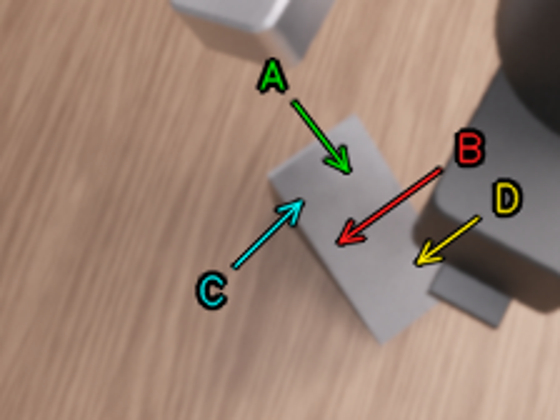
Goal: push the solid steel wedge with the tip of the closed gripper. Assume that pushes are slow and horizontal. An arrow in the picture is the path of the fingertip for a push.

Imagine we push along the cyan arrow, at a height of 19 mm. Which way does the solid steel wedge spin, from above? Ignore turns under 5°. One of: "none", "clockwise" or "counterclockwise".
clockwise
